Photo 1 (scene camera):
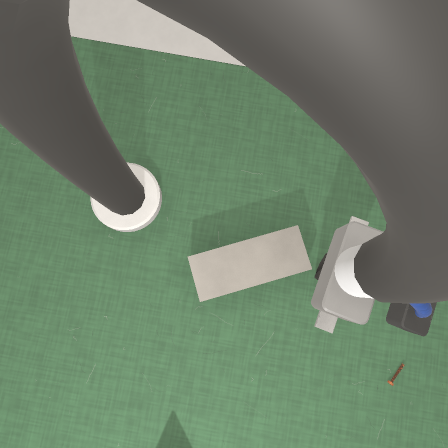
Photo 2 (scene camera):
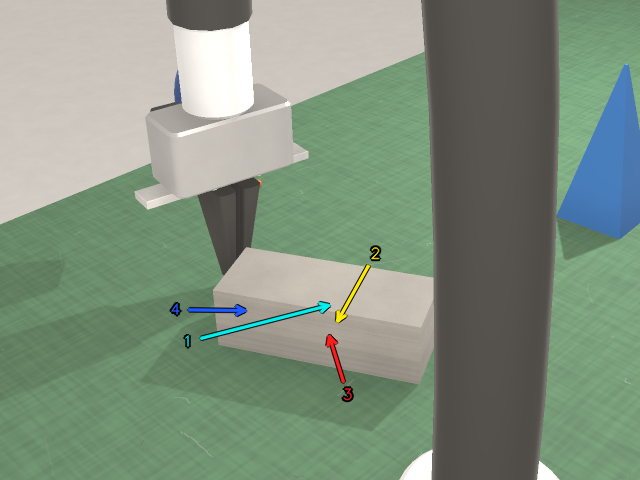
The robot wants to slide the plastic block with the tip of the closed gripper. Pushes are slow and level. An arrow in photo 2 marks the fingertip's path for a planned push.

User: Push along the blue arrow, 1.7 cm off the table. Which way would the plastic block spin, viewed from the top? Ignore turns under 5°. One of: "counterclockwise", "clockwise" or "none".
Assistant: none
